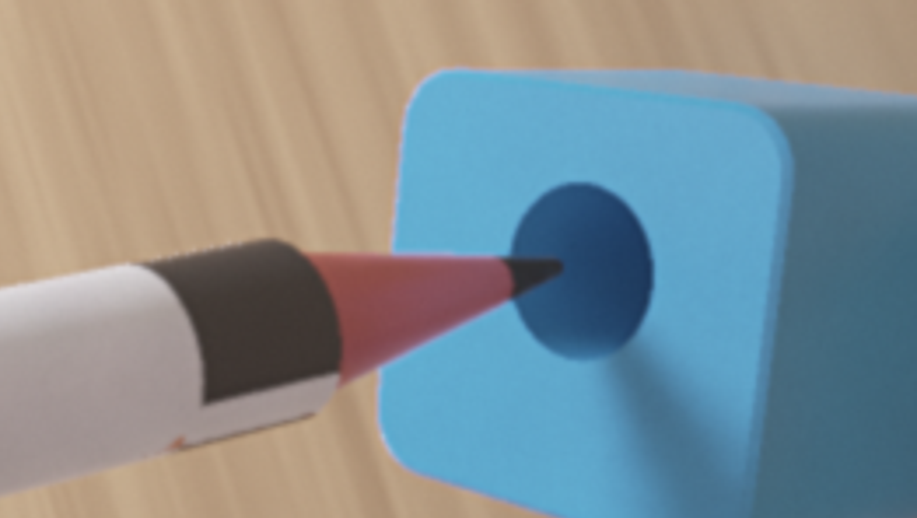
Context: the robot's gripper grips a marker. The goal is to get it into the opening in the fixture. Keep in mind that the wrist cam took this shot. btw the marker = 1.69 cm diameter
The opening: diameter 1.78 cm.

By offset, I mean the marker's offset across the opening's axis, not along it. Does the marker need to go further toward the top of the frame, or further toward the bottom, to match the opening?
Further toward the bottom
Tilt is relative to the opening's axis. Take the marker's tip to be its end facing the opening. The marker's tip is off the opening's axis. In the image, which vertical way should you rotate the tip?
Down
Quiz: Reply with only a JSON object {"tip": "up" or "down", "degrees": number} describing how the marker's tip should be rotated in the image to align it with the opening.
{"tip": "down", "degrees": 6}
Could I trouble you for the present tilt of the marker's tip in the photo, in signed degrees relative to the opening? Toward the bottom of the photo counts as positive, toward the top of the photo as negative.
-6°
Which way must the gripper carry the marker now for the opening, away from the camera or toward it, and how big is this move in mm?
Toward the camera, 0.7 mm.
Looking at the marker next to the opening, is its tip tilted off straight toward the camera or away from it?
Its tip is tilted off toward the camera.
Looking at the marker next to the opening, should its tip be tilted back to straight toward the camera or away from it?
Its tip should be tilted back away from the camera.
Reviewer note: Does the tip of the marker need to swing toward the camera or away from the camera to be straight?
The tip needs to swing 4° away from the camera.
